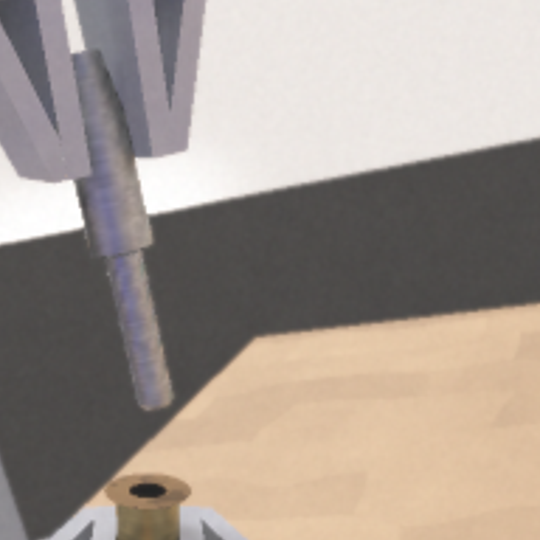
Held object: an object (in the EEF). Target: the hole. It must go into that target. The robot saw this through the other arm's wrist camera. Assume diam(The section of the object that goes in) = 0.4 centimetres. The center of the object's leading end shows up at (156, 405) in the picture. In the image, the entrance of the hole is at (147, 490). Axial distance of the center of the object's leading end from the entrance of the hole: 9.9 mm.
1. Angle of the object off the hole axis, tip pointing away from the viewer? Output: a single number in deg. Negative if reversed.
-4

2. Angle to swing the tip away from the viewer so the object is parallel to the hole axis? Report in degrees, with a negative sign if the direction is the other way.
4

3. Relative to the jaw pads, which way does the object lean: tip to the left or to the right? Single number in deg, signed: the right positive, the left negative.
-1

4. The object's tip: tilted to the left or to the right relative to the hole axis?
Right
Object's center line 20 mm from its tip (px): (117, 231)
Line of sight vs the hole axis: 66°
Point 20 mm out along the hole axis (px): (147, 319)
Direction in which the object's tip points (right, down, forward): [0.21, 0.97, 0.15]
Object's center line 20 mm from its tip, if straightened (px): (157, 229)
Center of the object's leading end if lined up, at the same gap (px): (147, 407)
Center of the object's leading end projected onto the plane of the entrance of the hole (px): (156, 489)
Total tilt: 13°
